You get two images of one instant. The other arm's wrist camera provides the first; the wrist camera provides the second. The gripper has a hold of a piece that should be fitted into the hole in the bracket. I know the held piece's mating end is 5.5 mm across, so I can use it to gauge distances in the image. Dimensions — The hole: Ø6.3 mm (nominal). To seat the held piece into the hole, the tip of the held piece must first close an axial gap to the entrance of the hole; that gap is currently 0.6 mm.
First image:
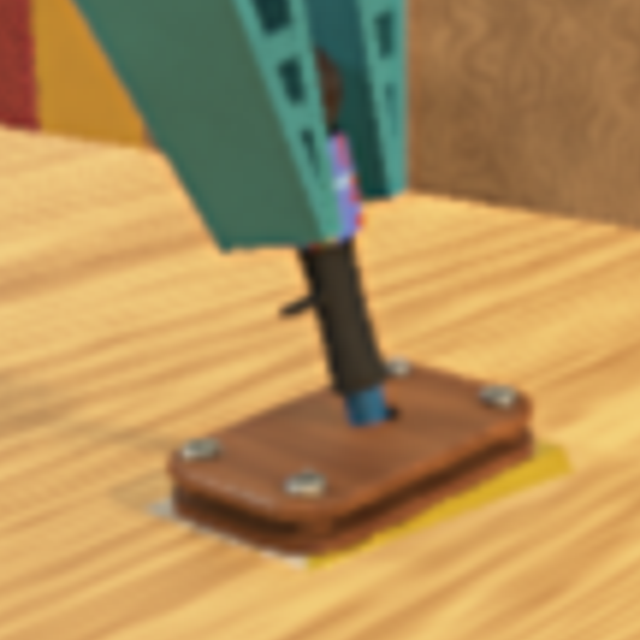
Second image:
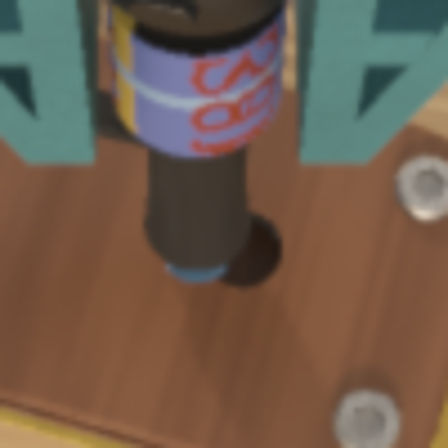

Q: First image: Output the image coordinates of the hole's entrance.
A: (377, 413)

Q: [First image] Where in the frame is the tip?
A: (368, 419)

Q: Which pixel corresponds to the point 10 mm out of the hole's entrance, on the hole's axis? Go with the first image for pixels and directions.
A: (373, 344)

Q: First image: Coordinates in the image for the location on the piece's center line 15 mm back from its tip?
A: (342, 313)

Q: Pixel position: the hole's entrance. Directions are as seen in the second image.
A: (242, 248)

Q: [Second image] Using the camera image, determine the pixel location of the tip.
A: (197, 252)

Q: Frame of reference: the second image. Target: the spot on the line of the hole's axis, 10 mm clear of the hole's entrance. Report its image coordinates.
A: (248, 212)

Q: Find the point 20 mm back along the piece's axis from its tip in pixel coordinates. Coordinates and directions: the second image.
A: (197, 125)

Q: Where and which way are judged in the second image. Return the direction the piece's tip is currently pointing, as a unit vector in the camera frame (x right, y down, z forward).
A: [0.00, 0.54, 0.84]

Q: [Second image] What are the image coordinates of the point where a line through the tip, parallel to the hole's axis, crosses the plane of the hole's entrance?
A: (197, 254)

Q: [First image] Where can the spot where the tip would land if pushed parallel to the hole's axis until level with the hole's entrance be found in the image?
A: (368, 423)

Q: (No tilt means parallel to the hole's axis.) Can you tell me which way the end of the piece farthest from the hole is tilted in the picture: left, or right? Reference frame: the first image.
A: Left

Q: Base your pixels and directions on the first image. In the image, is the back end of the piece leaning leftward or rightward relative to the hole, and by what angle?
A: Leftward, 10°

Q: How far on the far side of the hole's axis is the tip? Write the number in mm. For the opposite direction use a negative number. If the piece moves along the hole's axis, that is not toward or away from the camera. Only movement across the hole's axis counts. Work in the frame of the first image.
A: -3.5

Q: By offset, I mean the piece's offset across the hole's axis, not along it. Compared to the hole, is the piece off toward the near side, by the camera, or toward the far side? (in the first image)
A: Toward the near side, 3.5 mm.

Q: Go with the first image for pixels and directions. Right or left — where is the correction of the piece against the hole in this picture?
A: Right

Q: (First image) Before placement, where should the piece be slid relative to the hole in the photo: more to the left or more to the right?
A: It should be slid more to the right.

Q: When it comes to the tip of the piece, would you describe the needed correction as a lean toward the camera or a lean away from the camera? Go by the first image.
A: Away

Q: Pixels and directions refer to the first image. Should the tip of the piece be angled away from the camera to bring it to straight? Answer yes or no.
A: yes

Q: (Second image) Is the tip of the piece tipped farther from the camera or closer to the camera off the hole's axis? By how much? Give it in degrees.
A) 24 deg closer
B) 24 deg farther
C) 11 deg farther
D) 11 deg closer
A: D
